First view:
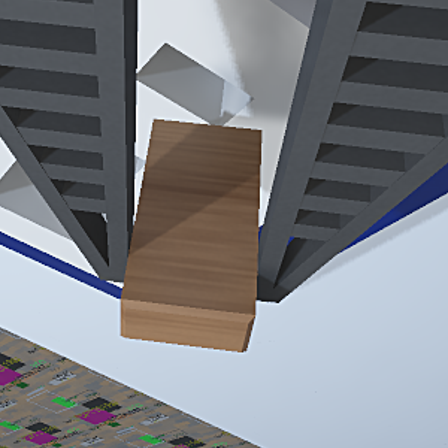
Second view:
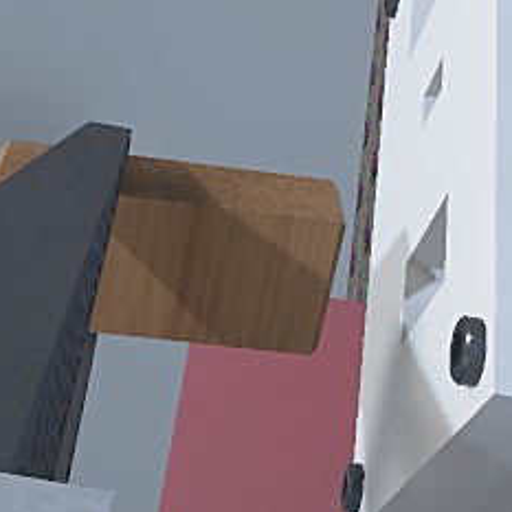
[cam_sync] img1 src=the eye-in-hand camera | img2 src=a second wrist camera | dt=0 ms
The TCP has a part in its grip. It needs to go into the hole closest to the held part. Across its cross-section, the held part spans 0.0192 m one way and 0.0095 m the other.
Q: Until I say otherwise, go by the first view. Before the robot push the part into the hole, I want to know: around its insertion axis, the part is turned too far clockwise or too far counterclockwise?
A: Too far counterclockwise
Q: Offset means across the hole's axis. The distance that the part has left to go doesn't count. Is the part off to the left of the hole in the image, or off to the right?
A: It's off to the right.
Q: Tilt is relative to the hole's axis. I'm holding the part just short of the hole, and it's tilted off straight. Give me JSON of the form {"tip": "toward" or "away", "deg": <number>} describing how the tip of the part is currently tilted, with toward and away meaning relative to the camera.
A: {"tip": "away", "deg": 5}
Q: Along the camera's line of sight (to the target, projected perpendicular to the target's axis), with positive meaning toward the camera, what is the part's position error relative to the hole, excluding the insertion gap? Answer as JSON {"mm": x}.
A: {"mm": -2.2}
